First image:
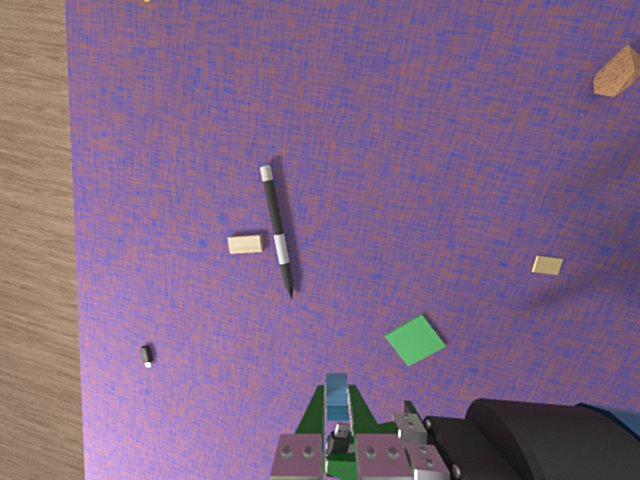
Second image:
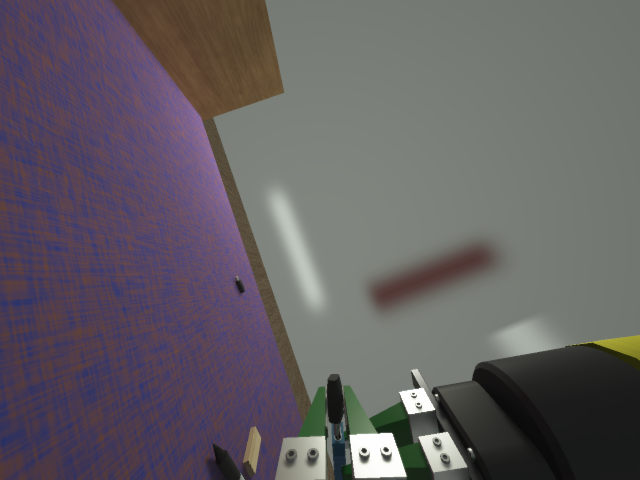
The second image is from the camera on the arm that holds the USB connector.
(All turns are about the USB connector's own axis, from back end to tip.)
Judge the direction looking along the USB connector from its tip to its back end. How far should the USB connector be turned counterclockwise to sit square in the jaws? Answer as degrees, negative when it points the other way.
-15
